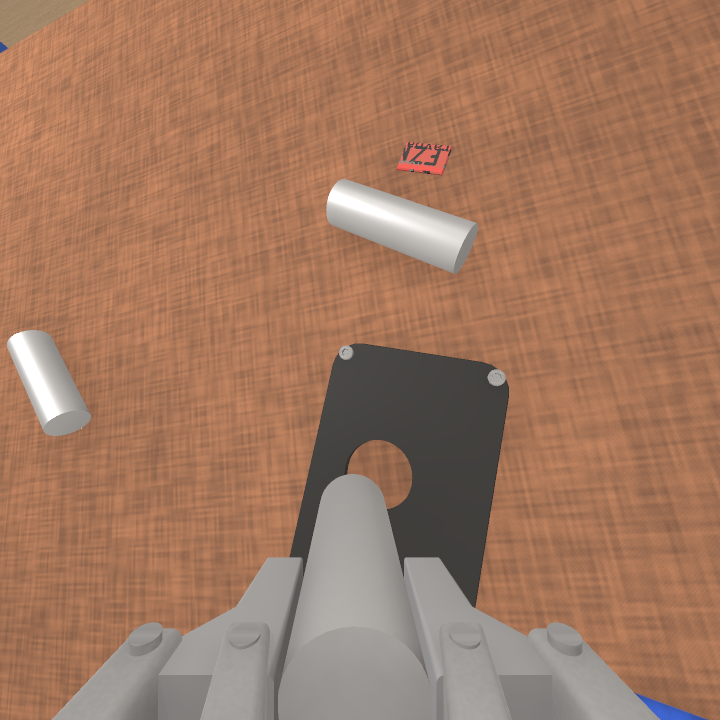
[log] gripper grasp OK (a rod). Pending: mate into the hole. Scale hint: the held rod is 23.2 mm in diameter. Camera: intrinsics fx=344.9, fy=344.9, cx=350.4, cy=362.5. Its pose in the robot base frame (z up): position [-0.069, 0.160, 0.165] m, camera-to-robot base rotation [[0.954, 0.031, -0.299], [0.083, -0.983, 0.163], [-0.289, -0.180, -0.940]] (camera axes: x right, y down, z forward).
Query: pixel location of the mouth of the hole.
(377,475)
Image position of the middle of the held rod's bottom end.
(352,506)
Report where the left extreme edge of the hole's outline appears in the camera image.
(344,473)
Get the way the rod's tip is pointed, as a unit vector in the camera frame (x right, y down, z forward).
[0.00, 0.00, 1.00]
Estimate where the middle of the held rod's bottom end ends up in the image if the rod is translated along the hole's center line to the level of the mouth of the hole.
(365,497)
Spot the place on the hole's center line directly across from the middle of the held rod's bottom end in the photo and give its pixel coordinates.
(366,481)
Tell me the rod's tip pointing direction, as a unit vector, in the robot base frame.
[-0.30, 0.16, -0.94]
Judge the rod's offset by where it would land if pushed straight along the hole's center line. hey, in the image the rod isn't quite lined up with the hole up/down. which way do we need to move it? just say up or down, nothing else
up
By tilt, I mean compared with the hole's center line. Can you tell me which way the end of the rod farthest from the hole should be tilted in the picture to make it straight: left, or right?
Left
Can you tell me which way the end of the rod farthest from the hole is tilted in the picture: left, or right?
Right
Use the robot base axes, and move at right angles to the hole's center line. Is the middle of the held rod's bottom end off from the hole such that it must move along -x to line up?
No
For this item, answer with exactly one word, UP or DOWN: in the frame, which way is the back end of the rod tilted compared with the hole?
DOWN
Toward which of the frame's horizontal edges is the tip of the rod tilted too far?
Toward the top edge
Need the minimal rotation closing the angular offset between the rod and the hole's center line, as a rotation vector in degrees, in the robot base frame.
[-10, -17, 0]
